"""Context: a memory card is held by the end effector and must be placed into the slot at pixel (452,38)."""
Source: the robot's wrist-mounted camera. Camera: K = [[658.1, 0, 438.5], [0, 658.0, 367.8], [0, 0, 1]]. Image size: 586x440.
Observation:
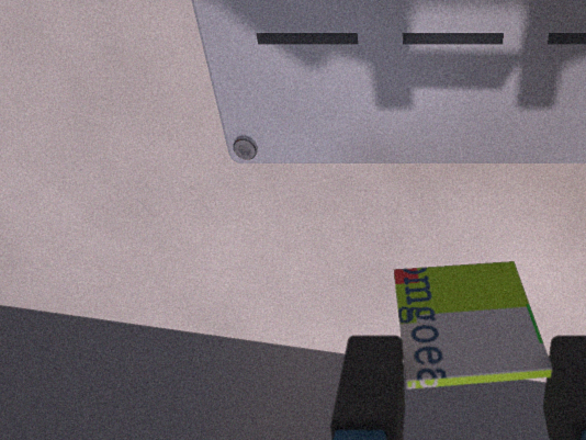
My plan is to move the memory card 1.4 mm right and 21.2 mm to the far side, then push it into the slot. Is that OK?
No. That move goes the wrong way. Swing the memory card's back end 7° left and 3° to the far side, pivoting on its leading end. Shift the memory card 1.4 mm right and 21.2 mm to the near side. Then guide it straight in.
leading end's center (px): (454, 269)
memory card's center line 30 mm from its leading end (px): (478, 370)
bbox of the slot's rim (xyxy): [402, 32, 503, 44]
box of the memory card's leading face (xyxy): [393, 260, 513, 277]
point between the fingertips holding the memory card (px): (475, 373)
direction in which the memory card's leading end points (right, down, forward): [-0.12, -0.67, 0.73]
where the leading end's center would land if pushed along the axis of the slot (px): (450, 123)
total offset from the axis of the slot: 21.3 mm
